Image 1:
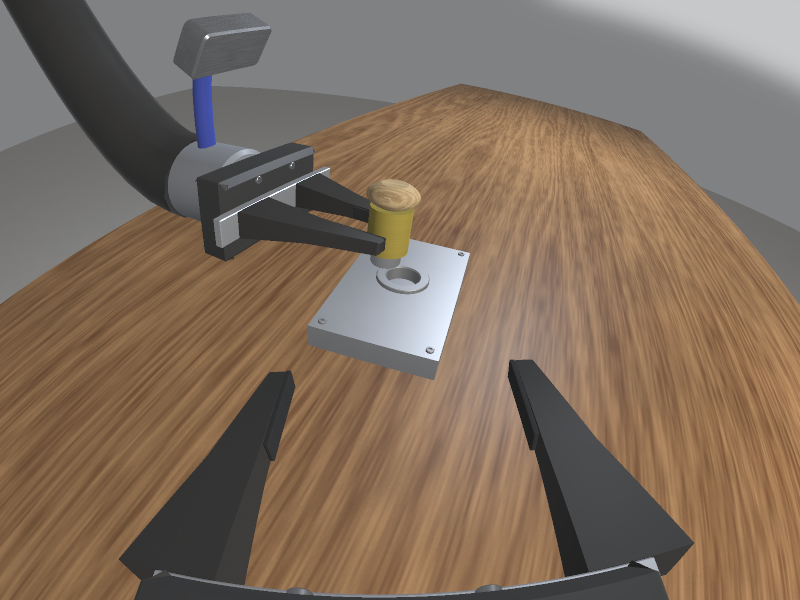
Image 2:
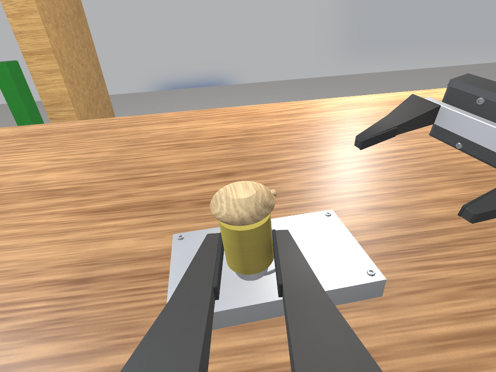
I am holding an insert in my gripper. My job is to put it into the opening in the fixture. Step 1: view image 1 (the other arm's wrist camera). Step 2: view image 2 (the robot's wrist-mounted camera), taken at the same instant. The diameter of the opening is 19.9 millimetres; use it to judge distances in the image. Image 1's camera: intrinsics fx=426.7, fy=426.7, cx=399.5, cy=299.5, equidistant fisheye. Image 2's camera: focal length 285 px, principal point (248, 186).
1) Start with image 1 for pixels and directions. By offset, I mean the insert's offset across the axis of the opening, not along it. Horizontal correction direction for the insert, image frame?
right
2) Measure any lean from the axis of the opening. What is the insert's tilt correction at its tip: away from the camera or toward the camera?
The tip needs 2° away from the camera.
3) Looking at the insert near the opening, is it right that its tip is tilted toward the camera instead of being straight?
Yes
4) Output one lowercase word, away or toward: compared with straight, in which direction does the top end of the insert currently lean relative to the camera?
away
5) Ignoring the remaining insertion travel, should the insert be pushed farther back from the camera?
No.
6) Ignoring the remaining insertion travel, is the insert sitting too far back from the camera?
Yes.
